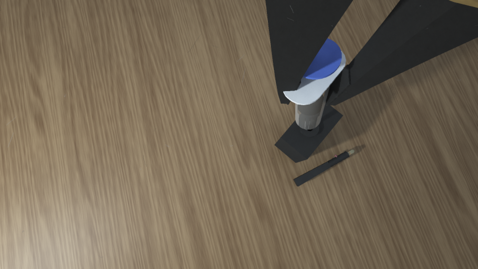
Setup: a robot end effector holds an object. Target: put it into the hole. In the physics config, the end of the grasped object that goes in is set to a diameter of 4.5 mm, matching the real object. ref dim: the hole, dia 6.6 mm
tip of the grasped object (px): (306, 128)
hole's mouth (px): (309, 127)
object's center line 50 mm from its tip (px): (309, 104)
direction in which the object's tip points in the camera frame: [0.22, 0.32, 0.92]
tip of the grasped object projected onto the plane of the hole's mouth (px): (306, 128)
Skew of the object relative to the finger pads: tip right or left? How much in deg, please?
right, 12.4°
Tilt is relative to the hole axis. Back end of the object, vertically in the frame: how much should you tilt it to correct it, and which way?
7.8°, down
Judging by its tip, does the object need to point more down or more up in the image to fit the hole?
up
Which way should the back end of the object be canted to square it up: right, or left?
It should be canted right.
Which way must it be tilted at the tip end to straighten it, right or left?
left
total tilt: 14.4°
